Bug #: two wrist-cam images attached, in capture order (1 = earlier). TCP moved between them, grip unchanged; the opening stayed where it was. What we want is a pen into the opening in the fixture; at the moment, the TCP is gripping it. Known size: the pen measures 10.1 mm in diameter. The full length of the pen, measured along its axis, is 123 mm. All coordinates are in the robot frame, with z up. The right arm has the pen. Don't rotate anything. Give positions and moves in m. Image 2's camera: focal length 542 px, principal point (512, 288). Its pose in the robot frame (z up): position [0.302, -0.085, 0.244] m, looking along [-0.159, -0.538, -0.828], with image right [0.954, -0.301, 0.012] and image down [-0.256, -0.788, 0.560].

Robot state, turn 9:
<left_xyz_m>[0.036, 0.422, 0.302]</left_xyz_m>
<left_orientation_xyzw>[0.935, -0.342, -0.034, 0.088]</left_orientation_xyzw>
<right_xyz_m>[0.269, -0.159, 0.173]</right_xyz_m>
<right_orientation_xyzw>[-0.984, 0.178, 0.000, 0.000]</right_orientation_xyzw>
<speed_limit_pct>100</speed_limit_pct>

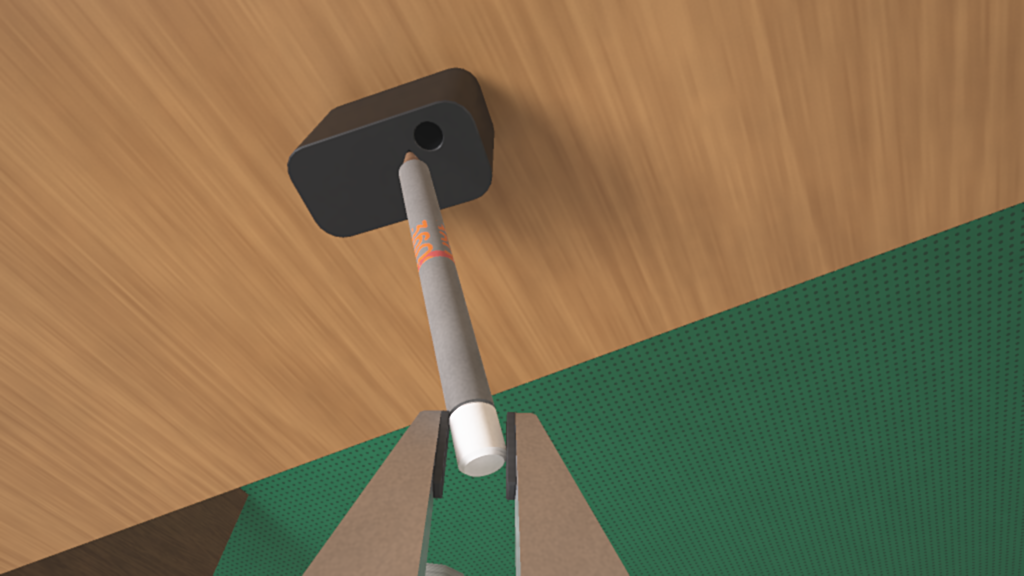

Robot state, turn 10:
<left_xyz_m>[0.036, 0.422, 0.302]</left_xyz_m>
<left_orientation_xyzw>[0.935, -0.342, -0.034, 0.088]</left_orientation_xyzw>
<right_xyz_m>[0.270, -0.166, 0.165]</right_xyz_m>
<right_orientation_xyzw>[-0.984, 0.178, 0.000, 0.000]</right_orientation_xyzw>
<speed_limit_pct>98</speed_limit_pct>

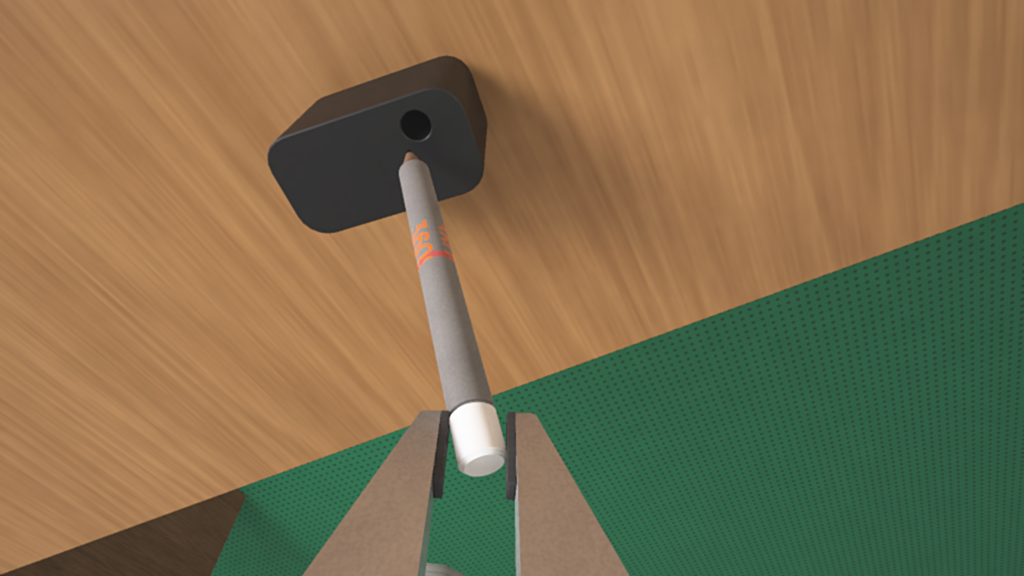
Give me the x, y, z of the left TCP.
[0.036, 0.422, 0.302]
